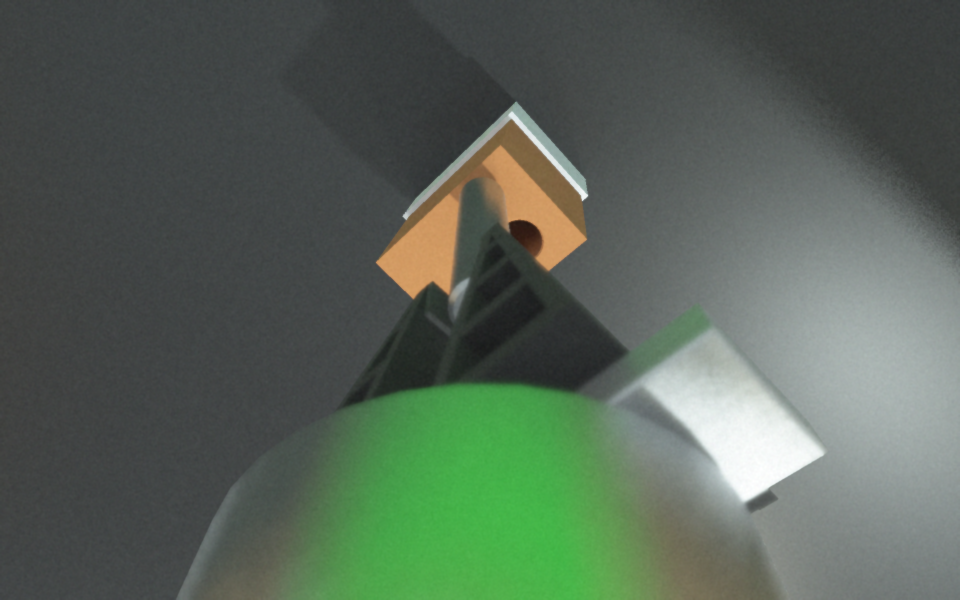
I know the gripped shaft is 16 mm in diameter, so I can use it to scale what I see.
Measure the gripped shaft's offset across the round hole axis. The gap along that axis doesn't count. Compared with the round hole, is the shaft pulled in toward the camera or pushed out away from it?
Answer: Pulled in

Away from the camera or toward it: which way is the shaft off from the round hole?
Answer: toward

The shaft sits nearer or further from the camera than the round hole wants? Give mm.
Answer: Nearer, 13 mm.

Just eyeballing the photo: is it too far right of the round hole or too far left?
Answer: It's too far left.

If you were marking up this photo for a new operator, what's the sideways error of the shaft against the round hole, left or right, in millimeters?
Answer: Left, 17 mm

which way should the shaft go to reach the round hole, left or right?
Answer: right

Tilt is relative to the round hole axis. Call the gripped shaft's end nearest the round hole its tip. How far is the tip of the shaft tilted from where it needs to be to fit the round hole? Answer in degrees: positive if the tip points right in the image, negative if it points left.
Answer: -6°

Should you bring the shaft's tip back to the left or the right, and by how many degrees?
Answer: The right, 6°
